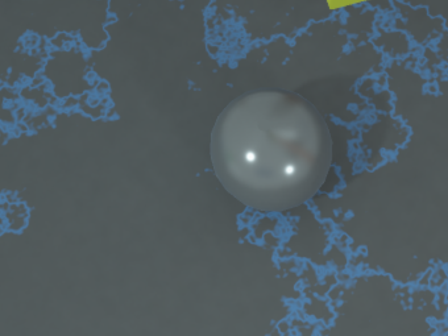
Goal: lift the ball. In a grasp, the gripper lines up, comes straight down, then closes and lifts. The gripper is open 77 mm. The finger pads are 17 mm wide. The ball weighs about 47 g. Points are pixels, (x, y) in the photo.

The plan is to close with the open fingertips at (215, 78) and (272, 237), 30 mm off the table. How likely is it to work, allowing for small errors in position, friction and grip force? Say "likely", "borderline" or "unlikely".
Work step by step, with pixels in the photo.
Way in: clear.
The fingers overlap it by 23 mm from their tips.
Width at the pads: 51 mm
Once gripped, the pads press on it about 15° from head-on.
Weight: about 47 g
Center of mass: (272, 150), 13 mm horizontally from the middle of where it's gripped
The pads can hold that.
Answer: likely
